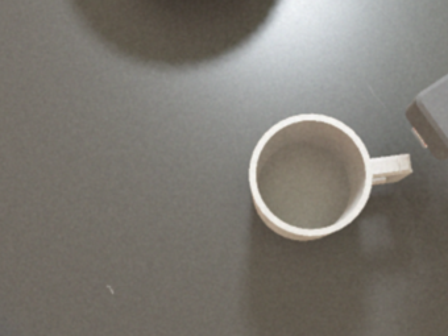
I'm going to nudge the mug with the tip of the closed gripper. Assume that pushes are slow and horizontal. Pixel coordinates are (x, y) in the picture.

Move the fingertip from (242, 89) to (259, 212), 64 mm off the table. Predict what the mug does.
It slides, and turns counterclockwise by about 35° (seen from above).

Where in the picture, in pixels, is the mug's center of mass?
(314, 182)

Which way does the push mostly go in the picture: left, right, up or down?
down
